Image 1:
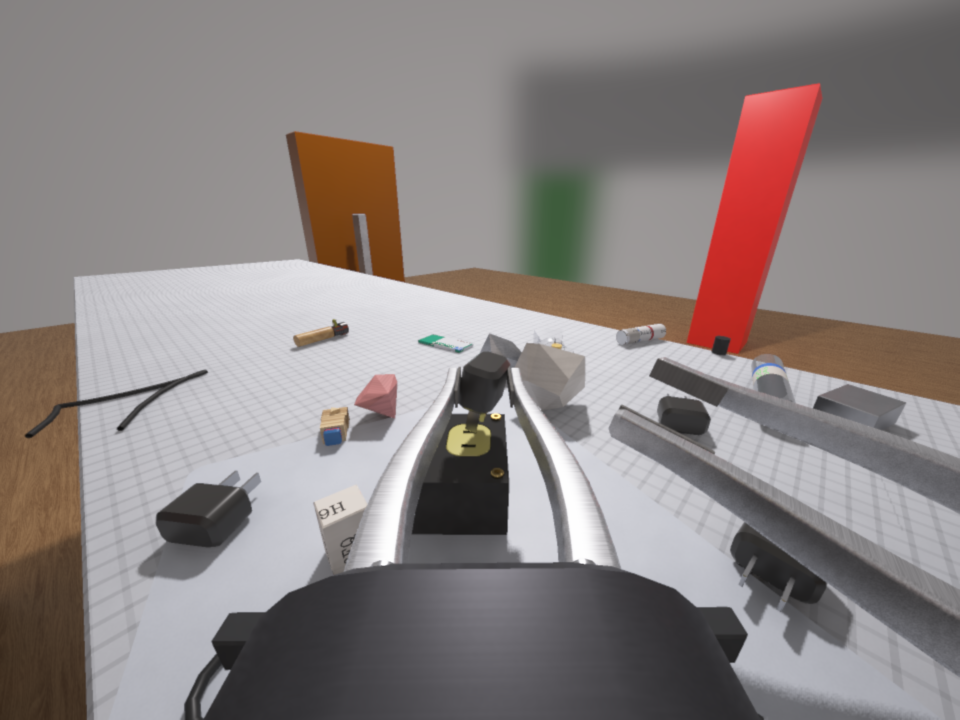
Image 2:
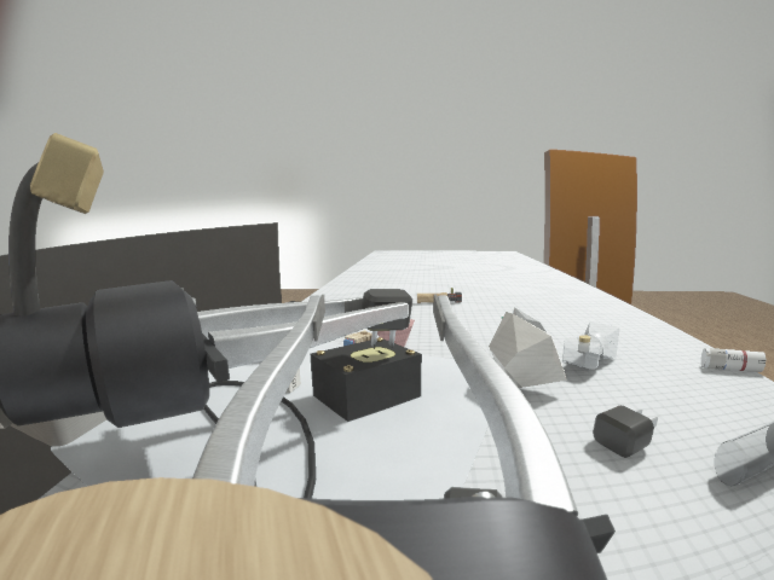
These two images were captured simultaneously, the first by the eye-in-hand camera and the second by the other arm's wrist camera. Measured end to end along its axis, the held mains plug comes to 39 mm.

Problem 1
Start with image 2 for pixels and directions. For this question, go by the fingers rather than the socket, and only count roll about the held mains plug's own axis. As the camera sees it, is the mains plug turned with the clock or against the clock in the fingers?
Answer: with

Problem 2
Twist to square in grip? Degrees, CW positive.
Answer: -19°

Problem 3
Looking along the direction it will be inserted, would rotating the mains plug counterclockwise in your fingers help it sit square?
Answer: Yes

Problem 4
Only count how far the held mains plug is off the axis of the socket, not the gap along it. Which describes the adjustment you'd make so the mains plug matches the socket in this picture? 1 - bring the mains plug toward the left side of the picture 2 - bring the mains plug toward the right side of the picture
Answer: 1

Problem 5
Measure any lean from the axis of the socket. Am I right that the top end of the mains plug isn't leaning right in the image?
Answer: No

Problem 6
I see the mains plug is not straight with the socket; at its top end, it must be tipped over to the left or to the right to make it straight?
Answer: It must be tipped to the left.

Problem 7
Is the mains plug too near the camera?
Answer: No

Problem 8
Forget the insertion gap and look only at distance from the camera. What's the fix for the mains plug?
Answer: Move it toward the camera.

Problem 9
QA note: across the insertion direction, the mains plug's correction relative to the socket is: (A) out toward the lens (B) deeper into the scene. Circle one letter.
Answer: A

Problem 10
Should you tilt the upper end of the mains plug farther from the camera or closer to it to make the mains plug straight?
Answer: farther

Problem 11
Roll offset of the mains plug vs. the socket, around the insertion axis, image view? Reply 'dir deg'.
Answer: cw 18

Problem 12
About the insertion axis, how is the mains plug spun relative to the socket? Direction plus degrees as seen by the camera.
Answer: CW 18°

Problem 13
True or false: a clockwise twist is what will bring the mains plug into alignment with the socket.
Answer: False
